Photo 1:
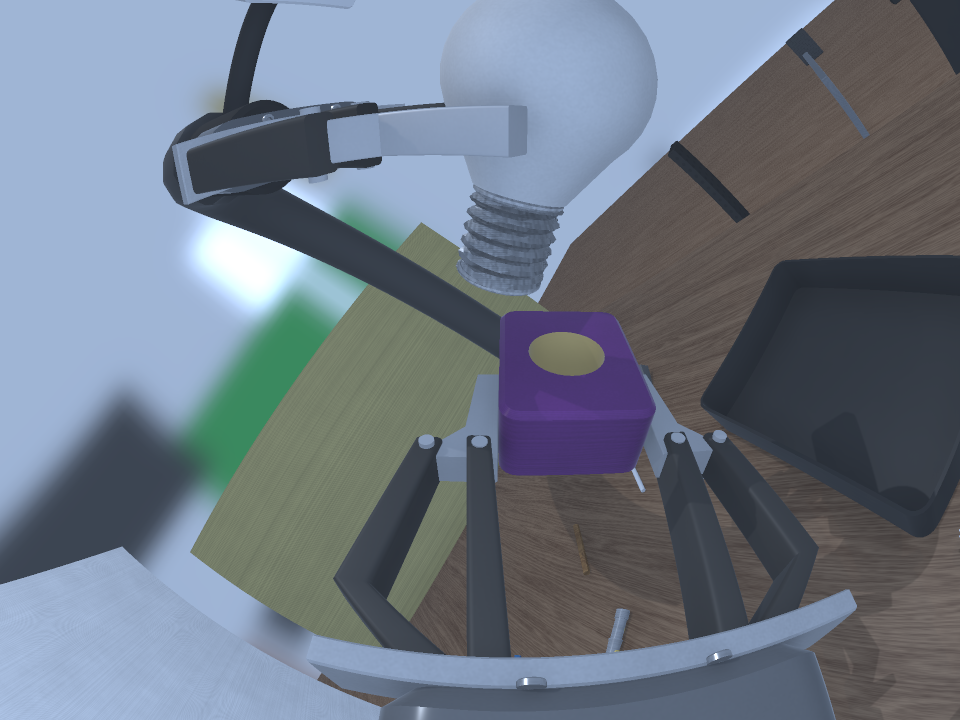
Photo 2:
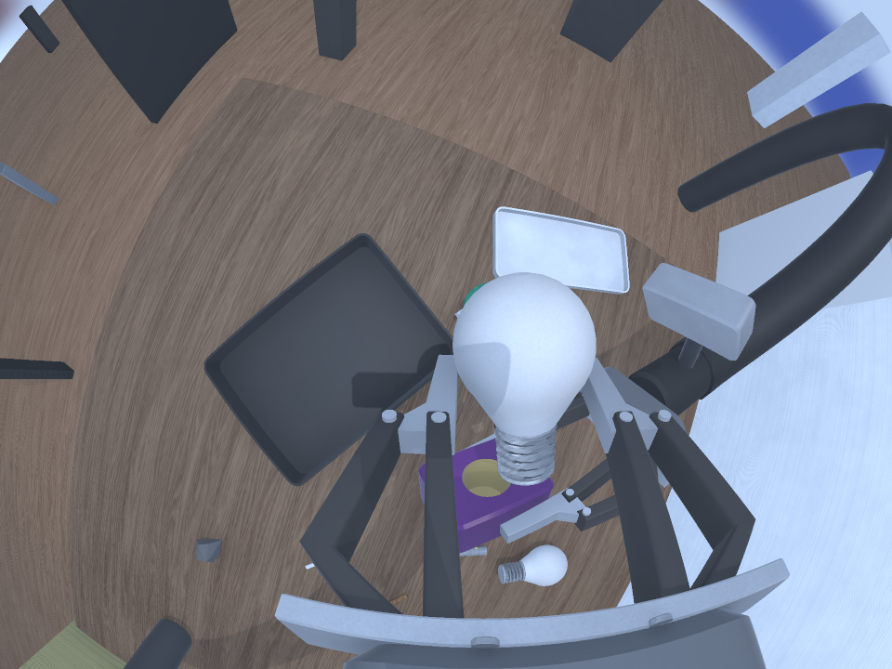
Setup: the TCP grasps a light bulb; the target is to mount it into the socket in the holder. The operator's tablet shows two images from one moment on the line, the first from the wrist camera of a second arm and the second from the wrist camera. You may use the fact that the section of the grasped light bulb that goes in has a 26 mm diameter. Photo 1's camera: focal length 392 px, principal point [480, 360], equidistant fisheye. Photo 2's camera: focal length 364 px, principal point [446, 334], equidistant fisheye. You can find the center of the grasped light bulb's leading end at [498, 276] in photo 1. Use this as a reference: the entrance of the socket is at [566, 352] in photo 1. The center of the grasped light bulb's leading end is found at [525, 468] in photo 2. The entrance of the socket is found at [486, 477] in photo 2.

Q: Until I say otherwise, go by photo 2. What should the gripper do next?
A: Swing the light bulb's rear end 8° right and 11° closer to the camera, pivoting on its leading end. Shift the light bulb 18 mm left and 15 mm farther from the camera. Then slide it straight in.
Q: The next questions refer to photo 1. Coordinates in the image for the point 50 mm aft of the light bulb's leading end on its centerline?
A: [541, 106]
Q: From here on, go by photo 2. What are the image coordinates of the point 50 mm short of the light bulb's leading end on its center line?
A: [525, 364]
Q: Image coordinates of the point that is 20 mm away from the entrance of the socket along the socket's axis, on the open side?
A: [489, 452]
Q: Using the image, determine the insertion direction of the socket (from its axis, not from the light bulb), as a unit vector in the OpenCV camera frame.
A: [0.00, 0.87, 0.49]
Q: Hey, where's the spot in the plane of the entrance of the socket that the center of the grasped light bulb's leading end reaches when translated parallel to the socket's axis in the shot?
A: [517, 505]
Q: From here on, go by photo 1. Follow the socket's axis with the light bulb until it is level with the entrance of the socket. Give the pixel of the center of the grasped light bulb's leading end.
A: [499, 359]
